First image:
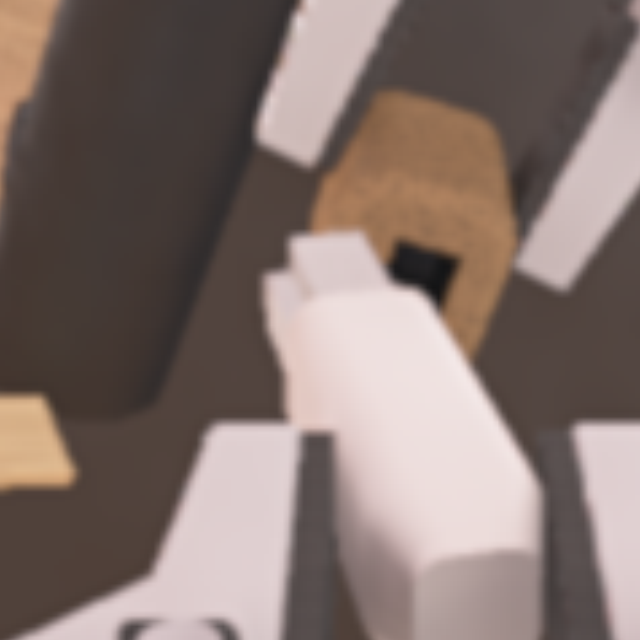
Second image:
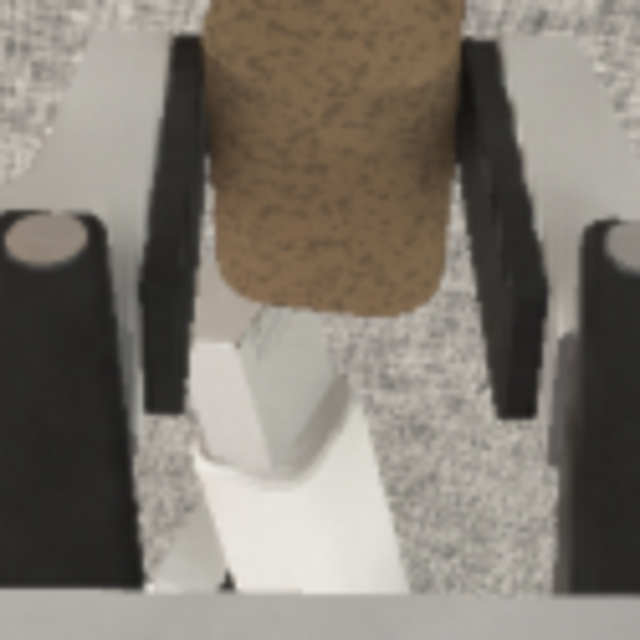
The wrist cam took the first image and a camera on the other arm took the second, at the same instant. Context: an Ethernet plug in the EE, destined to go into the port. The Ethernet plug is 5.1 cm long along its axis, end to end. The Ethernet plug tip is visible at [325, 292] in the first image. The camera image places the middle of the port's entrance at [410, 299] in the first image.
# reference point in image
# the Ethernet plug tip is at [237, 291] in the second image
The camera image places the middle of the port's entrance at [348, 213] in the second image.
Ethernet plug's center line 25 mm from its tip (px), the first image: [387, 421]
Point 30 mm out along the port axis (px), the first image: [414, 465]
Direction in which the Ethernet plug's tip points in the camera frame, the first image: [-0.23, -0.41, 0.88]
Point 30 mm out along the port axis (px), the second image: [347, 434]
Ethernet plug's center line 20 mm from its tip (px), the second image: [286, 456]
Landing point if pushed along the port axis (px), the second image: [233, 222]
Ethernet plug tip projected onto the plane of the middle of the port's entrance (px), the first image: [329, 252]

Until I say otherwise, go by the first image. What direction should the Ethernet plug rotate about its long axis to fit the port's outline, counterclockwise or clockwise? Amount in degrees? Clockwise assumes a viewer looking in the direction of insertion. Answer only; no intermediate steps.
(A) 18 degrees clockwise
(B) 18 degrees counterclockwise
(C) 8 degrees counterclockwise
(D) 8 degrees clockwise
A

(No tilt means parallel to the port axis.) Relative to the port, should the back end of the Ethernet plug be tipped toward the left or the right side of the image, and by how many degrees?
Toward the left side, 13 degrees

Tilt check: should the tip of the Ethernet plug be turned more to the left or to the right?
right

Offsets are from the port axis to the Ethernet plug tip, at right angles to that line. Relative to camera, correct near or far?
Far

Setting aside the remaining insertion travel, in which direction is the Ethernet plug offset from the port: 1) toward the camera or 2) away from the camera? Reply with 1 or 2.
1

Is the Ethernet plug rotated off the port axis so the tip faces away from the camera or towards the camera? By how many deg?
3 degrees away

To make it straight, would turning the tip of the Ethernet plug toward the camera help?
Yes
